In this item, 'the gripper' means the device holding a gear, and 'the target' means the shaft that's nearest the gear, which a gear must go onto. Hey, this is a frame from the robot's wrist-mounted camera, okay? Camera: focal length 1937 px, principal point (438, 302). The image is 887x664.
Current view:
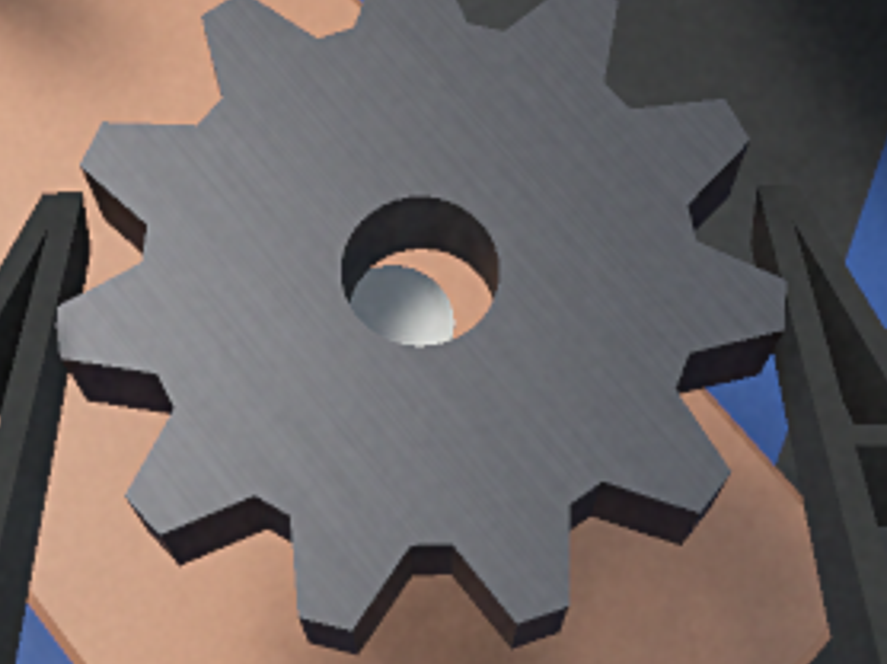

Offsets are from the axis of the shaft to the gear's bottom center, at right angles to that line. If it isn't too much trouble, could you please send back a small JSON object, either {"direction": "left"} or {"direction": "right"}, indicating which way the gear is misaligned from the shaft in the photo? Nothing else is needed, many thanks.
{"direction": "right"}
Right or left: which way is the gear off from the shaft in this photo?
It's off to the right.
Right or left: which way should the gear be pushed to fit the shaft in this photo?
It should be pushed to the left.
